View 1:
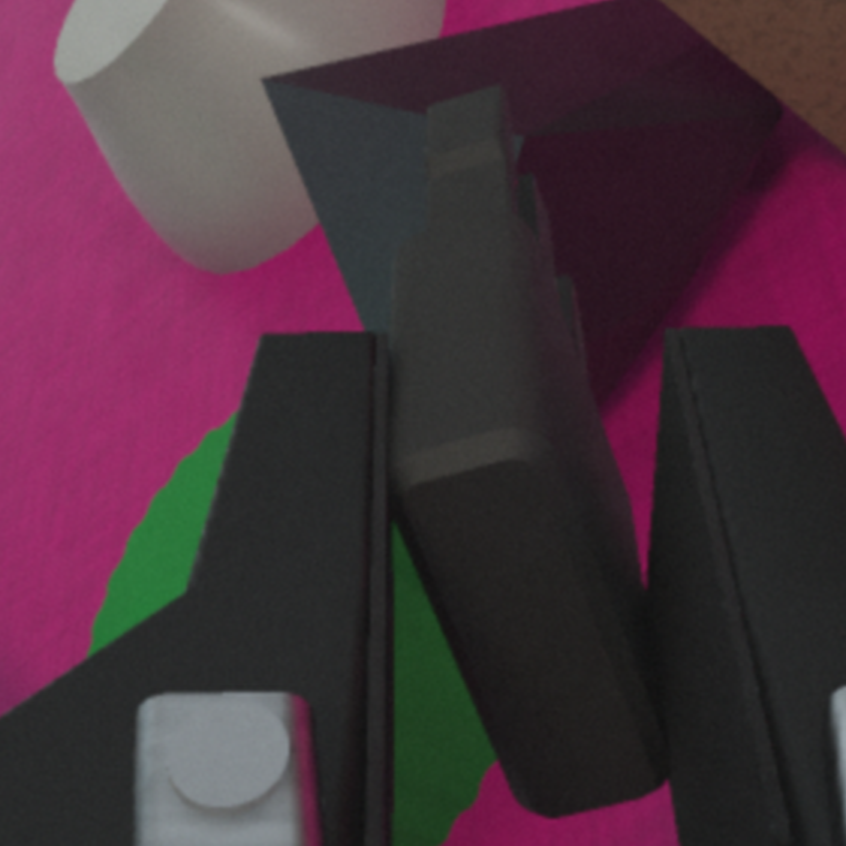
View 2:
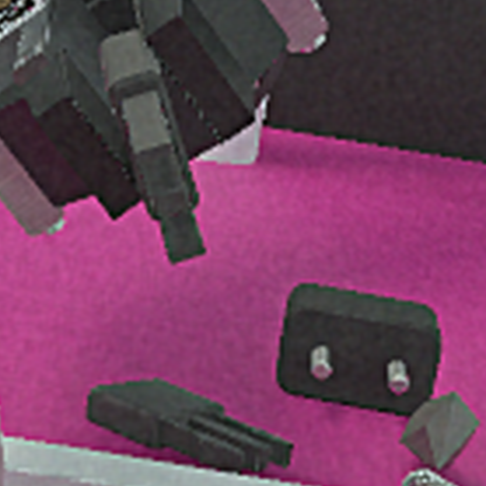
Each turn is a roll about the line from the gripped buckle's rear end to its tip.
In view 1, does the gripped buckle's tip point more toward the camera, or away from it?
away
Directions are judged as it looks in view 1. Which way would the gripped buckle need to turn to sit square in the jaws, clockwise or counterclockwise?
clockwise
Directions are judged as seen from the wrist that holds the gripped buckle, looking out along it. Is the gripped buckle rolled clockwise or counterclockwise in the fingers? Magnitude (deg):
counterclockwise, 18.3°
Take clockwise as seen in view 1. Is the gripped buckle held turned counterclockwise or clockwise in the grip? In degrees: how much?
counterclockwise, 18.3°
